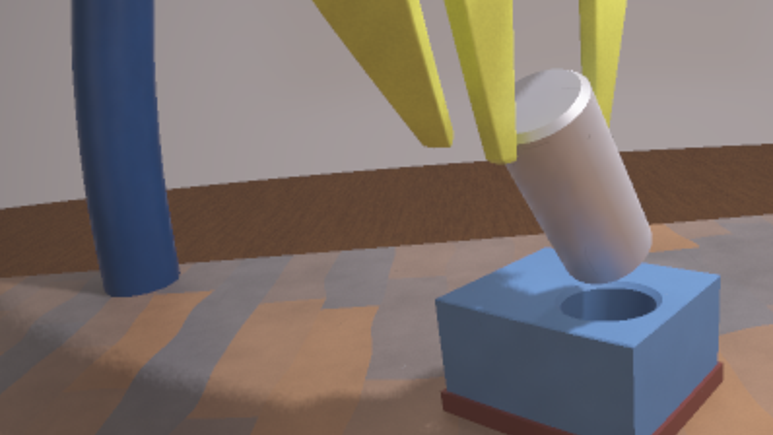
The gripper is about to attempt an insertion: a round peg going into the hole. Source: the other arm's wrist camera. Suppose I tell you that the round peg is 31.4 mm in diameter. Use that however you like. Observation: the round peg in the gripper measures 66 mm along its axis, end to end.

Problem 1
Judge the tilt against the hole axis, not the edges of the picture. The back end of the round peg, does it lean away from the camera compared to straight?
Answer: No
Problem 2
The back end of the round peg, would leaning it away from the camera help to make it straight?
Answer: Yes
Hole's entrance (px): [608, 299]
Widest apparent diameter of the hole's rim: 97 px
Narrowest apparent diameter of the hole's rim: 36 px
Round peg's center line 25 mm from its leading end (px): [583, 199]
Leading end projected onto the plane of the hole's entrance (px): [610, 297]
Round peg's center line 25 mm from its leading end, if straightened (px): [606, 177]
